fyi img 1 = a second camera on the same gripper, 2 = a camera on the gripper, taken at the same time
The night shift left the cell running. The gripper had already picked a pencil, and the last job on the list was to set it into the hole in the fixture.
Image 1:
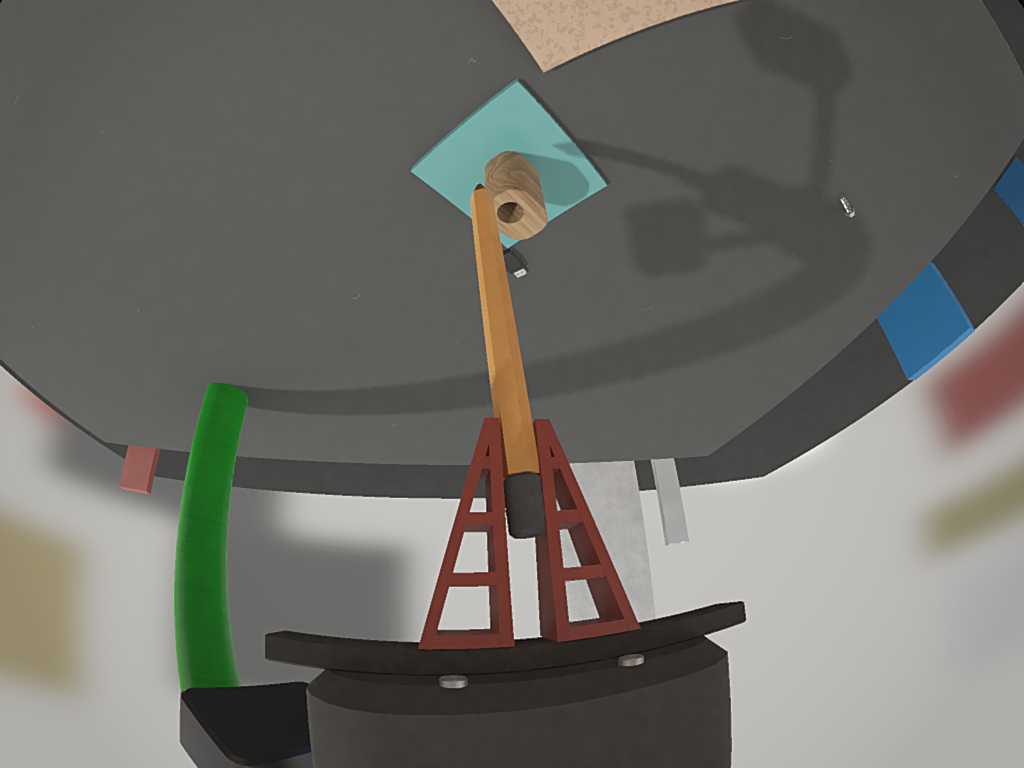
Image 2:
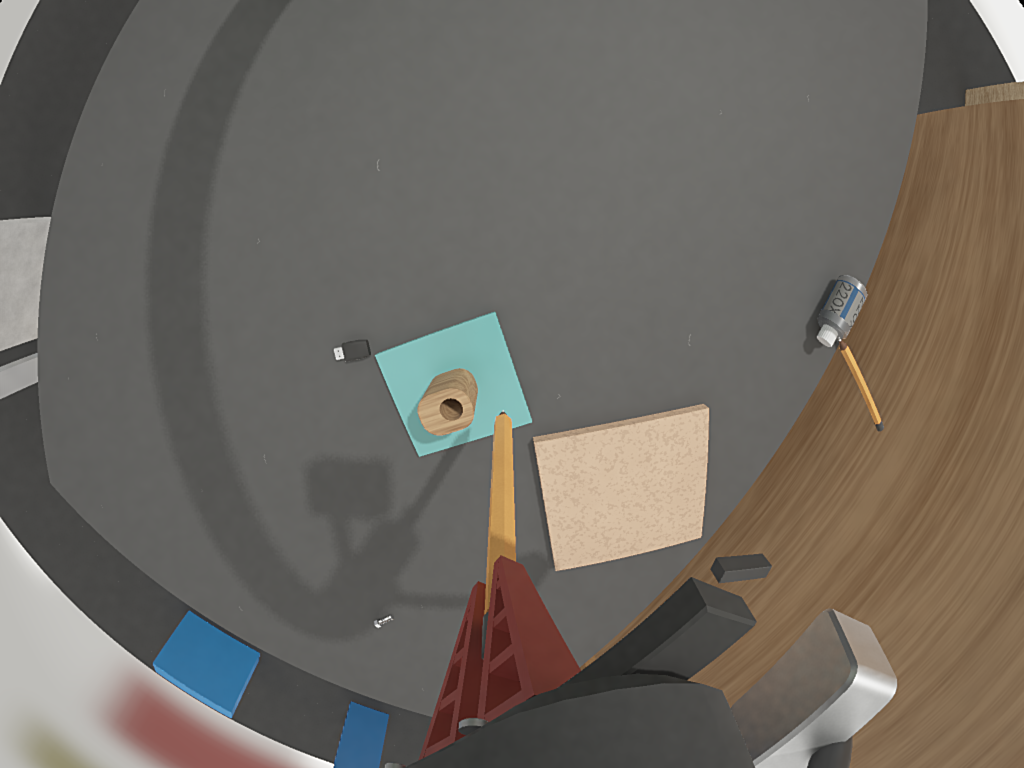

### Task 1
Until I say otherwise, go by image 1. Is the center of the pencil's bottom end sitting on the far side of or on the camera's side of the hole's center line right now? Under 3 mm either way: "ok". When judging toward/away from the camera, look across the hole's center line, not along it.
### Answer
camera's side
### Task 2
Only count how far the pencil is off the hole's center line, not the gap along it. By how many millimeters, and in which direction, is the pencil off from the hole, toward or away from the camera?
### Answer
26.1 mm toward the camera
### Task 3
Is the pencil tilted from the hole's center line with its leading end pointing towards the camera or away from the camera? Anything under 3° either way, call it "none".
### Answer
none
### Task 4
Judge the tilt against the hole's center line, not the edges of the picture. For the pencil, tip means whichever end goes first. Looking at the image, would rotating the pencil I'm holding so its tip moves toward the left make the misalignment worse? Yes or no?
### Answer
Yes
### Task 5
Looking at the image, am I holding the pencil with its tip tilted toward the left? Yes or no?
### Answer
Yes
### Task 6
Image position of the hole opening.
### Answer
(510,212)
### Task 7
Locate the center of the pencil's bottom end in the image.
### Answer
(479,182)
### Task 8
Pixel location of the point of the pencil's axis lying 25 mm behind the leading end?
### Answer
(483,213)
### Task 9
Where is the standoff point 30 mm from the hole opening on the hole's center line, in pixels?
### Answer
(514,251)
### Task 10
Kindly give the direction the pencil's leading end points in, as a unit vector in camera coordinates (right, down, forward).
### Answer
[-0.13, -0.86, 0.50]
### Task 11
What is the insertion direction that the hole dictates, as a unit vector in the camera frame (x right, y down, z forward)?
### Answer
[-0.05, -0.87, 0.49]
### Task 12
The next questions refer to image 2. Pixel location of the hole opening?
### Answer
(451,409)
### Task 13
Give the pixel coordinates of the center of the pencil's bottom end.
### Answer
(503,411)
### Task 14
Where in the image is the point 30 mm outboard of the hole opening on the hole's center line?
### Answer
(444,431)
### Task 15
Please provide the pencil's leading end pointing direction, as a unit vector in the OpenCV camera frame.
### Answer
[-0.01, -0.38, 0.93]
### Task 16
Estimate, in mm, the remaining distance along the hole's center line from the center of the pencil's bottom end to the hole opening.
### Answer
12.0 mm
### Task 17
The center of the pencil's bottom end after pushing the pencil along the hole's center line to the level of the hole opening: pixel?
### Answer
(502,403)
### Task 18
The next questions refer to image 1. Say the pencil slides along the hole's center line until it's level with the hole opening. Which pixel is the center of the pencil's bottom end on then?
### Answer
(479,169)
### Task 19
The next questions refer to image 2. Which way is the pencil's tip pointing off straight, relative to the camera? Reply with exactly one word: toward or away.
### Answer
toward
